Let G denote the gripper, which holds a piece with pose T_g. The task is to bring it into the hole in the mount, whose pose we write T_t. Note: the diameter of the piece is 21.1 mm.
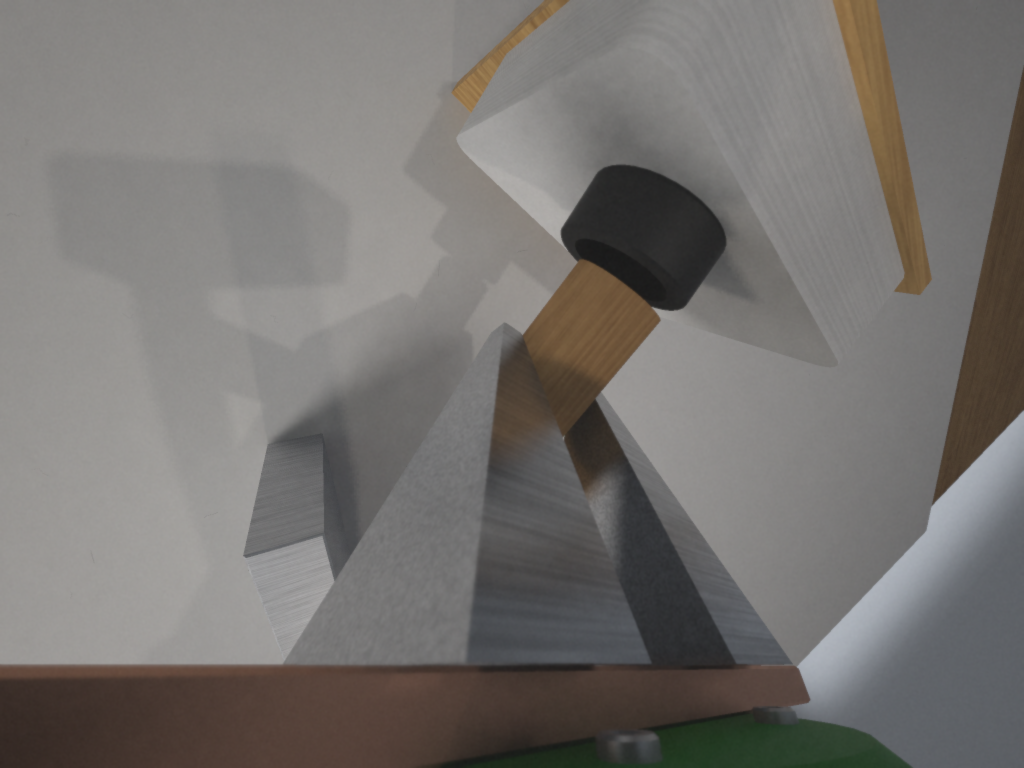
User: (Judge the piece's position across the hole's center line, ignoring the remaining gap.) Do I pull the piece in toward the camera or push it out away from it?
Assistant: Pull it in toward the camera, 1.6 mm.
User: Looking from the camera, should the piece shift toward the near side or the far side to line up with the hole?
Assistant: Near side
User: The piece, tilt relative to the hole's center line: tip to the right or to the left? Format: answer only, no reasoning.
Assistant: right
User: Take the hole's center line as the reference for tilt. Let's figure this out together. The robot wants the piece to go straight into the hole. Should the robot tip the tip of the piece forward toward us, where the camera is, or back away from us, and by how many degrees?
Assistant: Back away from us, 6 degrees.
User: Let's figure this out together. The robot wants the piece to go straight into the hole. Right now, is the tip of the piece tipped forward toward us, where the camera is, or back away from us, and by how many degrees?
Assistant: Forward toward us, 6 degrees.
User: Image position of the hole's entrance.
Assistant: [619, 271]
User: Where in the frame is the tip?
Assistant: [618, 291]
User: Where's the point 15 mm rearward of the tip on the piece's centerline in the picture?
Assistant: [573, 347]
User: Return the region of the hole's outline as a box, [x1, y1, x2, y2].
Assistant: [575, 238, 667, 301]
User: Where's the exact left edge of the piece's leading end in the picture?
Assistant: [579, 261]
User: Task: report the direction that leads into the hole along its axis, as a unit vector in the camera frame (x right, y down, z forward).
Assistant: [0.55, -0.83, -0.10]
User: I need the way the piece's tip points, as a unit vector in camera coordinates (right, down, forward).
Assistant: [0.60, -0.77, -0.20]
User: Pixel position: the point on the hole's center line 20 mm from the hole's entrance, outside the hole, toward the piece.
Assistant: [564, 353]
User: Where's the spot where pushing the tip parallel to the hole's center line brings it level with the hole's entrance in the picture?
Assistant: [627, 279]
